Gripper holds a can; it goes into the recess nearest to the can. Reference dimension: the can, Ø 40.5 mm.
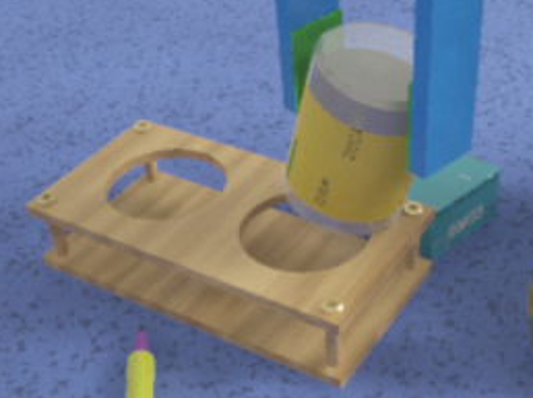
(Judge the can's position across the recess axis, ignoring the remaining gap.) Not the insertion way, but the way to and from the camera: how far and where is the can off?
10.1 mm too far from the camera
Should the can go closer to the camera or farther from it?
Closer
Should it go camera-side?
Yes.
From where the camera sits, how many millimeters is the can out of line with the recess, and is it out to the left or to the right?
12.4 mm, to the right
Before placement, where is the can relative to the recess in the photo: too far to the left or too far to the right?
It's too far to the right.
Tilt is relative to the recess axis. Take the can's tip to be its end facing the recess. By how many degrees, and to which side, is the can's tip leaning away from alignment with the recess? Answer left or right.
14 degrees, left
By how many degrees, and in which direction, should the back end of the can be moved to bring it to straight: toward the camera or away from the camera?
8°, away from the camera
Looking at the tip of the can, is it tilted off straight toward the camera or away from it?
Away
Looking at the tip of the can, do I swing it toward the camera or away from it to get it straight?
Toward
